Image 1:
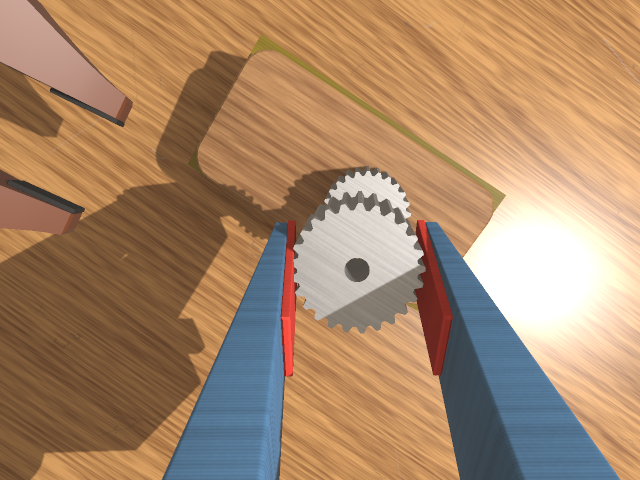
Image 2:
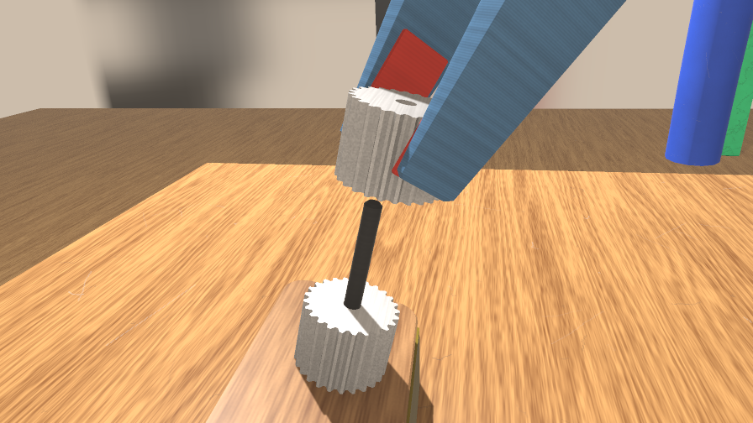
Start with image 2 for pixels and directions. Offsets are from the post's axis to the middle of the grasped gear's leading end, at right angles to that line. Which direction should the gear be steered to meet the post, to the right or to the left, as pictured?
It should be steered to the left.
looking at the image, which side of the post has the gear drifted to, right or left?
right
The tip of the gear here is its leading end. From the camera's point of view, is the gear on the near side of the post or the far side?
The near side.
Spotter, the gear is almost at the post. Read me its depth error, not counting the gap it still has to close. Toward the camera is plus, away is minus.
+2 mm
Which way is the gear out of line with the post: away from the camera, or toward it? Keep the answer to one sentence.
It is out of line toward the camera.
